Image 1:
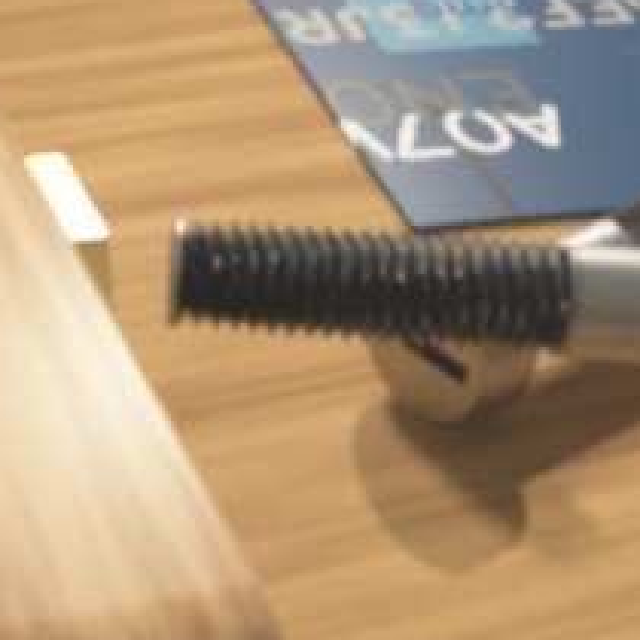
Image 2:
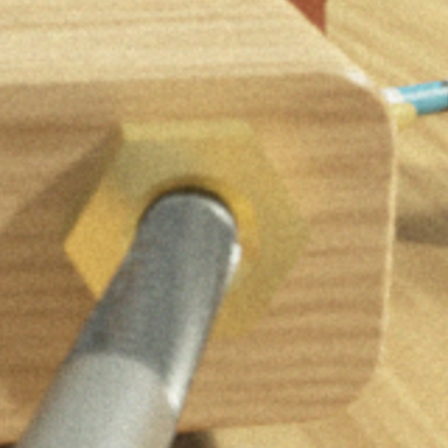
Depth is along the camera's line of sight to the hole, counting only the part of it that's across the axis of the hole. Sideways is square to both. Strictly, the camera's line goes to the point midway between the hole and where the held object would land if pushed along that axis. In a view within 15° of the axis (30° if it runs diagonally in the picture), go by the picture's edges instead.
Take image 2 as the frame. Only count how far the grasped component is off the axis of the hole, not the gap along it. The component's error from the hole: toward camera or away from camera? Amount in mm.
Toward camera, 3.4 mm.
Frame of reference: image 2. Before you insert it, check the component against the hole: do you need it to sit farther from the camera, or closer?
Farther
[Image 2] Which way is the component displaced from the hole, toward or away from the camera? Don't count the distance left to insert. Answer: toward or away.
toward
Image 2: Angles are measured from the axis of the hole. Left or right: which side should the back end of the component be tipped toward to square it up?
Right
